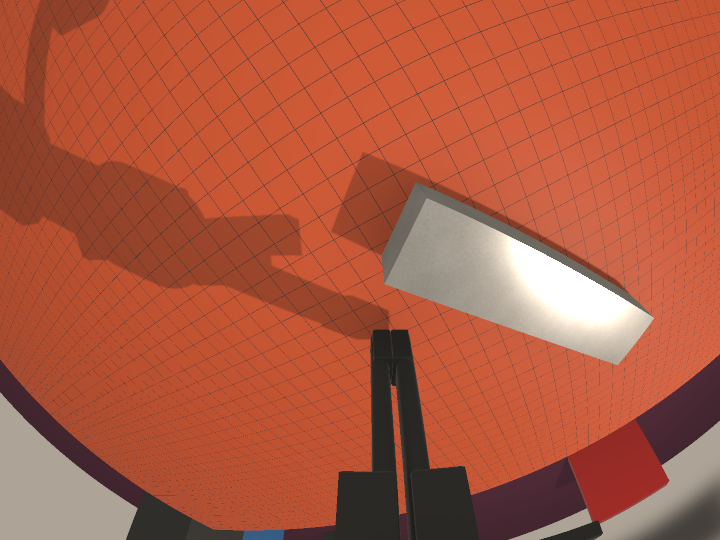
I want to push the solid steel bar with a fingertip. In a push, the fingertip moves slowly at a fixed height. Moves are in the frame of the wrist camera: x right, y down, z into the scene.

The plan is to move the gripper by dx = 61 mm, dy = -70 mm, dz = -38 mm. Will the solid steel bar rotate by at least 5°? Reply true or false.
true
